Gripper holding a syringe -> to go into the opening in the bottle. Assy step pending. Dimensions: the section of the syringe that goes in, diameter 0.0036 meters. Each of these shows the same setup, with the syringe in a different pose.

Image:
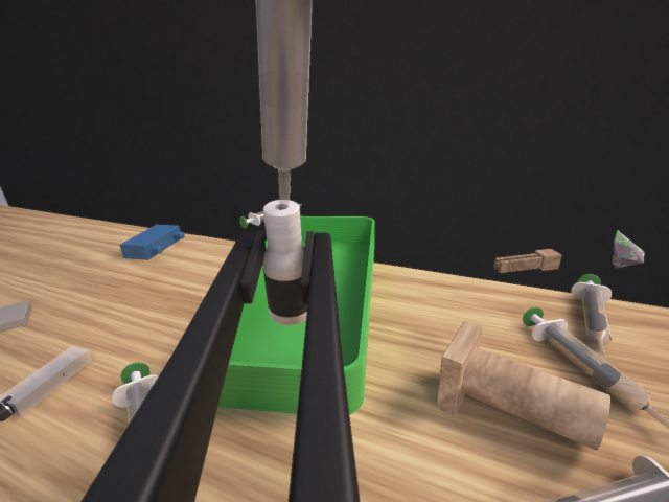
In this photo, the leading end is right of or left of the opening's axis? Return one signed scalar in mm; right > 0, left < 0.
1.0

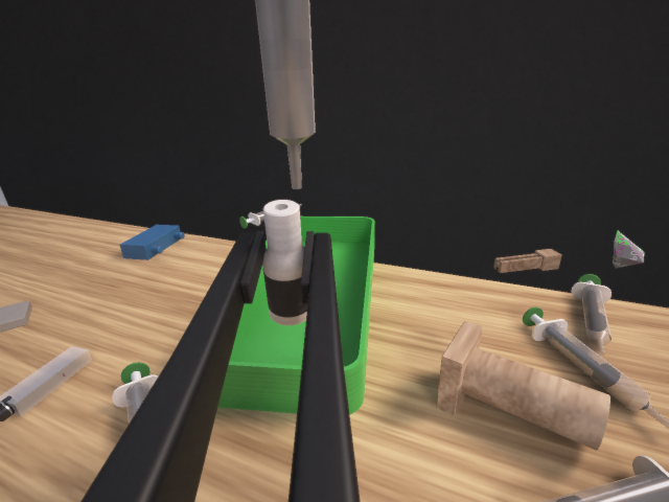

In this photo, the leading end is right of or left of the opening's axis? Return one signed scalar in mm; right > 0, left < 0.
5.0

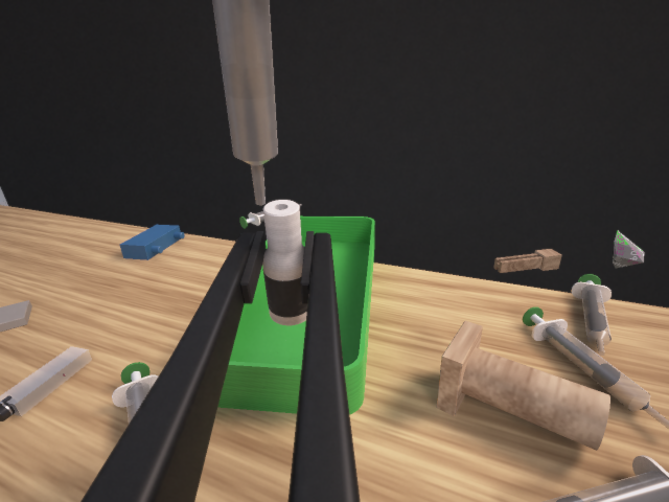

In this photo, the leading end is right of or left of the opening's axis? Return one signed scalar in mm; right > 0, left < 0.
-5.9
